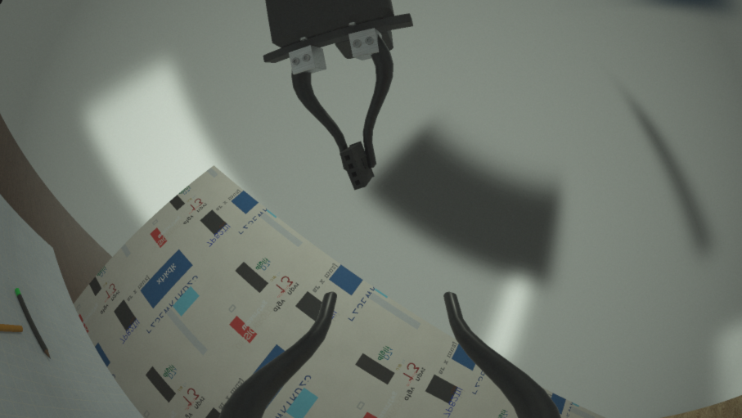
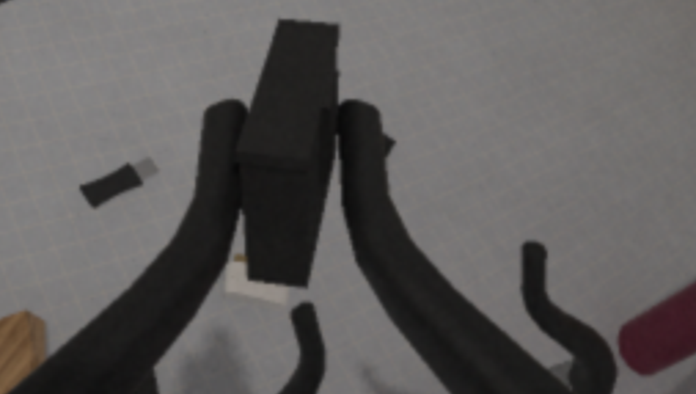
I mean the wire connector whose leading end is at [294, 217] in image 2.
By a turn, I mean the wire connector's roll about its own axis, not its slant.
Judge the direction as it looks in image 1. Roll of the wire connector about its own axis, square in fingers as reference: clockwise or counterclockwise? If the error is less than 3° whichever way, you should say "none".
Counterclockwise
